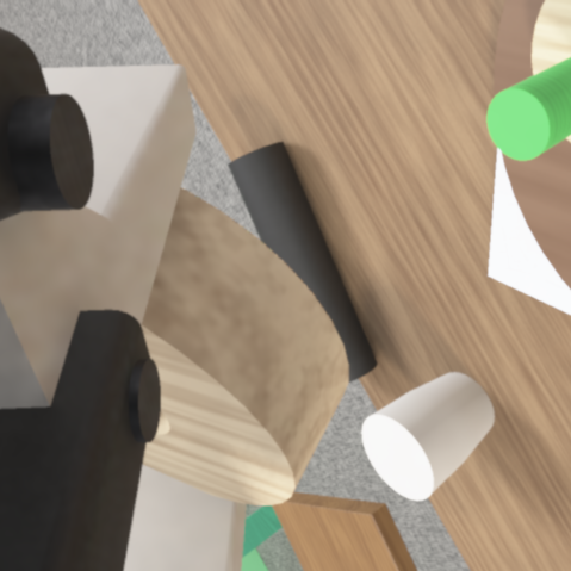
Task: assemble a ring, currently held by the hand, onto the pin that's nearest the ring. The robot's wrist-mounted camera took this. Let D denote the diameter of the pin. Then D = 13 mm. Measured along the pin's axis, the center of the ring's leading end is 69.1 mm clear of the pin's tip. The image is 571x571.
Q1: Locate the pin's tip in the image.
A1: (517, 125)
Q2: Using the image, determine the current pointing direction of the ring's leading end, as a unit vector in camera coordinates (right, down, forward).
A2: [0.41, -0.73, 0.55]
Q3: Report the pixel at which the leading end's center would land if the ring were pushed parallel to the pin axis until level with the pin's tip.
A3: (509, 121)
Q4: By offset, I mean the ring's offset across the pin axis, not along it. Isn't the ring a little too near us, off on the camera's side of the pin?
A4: No
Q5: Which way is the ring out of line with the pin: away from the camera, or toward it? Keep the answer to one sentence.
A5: It is out of line away from the camera.
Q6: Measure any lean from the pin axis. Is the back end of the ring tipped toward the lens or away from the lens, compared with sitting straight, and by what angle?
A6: Toward the lens, 7°
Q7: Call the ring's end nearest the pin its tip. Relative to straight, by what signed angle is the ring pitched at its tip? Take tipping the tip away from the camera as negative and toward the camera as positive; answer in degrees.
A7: -7°
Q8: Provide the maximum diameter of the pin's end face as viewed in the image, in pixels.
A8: 74 px
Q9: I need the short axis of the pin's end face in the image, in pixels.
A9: 60 px
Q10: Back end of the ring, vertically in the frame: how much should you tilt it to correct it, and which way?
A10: 22°, up
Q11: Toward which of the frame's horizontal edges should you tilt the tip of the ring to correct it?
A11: Toward the bottom edge
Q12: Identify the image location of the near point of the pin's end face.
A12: (544, 110)
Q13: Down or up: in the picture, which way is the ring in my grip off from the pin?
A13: up
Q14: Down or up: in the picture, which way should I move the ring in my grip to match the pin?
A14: down
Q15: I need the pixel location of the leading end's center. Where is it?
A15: (180, 303)
